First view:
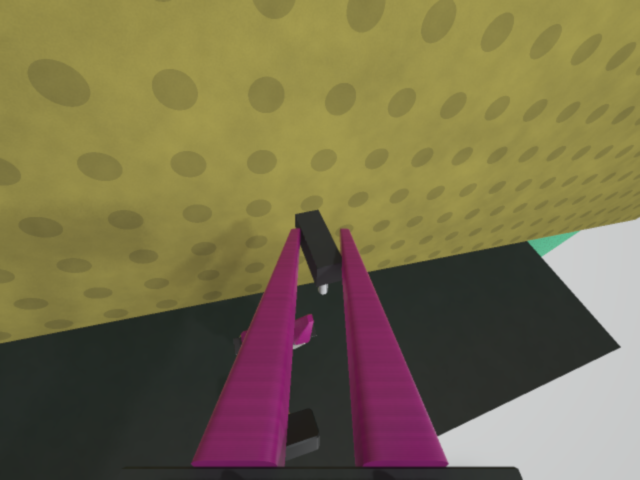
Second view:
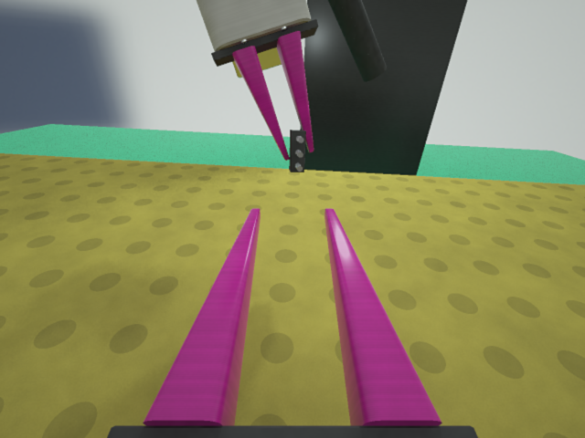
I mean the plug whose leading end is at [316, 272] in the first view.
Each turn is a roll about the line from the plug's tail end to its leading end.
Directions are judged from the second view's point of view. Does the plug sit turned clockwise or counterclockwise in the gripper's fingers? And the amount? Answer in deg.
19° clockwise
